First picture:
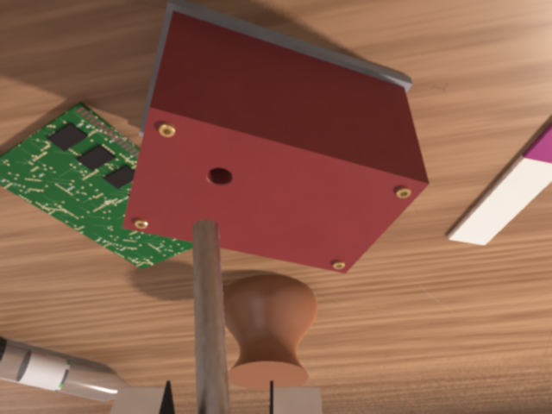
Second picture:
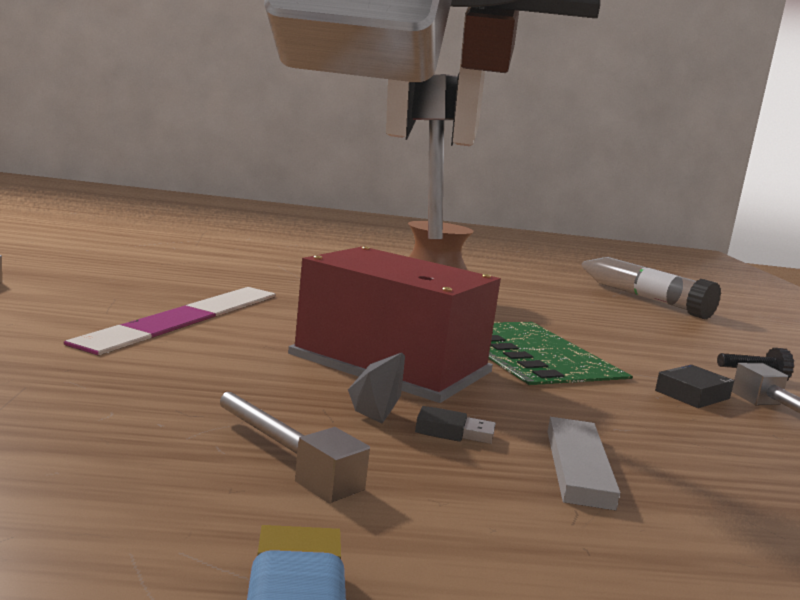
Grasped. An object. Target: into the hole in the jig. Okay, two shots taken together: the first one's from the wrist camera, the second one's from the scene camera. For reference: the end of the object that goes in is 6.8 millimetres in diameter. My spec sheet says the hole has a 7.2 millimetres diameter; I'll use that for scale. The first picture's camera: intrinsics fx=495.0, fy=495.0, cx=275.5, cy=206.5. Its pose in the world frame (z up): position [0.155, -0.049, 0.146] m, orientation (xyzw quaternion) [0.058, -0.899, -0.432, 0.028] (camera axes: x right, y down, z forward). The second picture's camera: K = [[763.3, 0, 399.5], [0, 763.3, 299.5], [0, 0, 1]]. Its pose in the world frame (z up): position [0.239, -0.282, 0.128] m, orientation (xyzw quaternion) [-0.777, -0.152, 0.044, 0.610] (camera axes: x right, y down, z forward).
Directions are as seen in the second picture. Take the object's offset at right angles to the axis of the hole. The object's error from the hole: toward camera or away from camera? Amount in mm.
Toward camera, 2.8 mm.
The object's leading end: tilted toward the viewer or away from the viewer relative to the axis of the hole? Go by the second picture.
Toward
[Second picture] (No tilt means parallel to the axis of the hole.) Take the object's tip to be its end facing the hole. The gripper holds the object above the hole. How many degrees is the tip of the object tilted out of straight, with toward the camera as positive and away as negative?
+2°
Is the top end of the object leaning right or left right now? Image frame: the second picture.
Left
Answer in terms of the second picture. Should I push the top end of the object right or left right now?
Right
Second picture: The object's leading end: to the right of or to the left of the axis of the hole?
Right
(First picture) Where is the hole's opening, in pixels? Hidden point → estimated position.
[219, 177]
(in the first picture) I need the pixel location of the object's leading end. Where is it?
[205, 227]
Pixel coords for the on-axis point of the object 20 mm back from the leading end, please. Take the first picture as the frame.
[208, 296]
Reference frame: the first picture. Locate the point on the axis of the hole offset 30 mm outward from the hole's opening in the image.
[211, 265]
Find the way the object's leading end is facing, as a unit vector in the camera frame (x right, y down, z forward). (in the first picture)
[-0.12, -0.79, 0.60]
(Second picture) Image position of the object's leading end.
[435, 238]
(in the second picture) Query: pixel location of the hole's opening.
[426, 278]
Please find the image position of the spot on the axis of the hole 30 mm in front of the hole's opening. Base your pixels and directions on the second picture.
[434, 214]
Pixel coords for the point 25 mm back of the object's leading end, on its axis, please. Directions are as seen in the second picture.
[435, 183]
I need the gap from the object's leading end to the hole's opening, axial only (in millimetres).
19.8 mm
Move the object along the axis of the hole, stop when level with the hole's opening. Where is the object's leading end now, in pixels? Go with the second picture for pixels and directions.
[429, 279]
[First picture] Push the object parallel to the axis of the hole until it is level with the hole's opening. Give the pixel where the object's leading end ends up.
[211, 170]
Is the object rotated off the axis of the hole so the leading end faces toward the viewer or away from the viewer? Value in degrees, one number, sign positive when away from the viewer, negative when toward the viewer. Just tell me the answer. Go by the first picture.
0
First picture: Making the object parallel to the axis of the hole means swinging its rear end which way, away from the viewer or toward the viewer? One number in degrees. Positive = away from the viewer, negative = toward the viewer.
0
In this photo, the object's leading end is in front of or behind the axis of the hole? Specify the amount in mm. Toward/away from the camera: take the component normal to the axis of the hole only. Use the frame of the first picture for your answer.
In front, 2.2 mm
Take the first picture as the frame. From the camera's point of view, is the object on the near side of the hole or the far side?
The near side.
